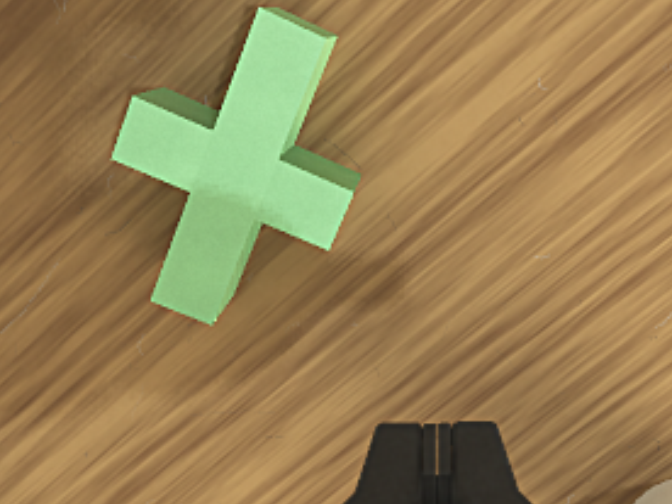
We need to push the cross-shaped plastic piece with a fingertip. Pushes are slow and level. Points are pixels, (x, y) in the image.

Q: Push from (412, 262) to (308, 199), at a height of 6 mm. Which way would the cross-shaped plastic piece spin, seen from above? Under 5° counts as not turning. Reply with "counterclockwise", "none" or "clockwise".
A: none

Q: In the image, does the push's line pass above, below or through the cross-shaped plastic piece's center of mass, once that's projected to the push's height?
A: Through it
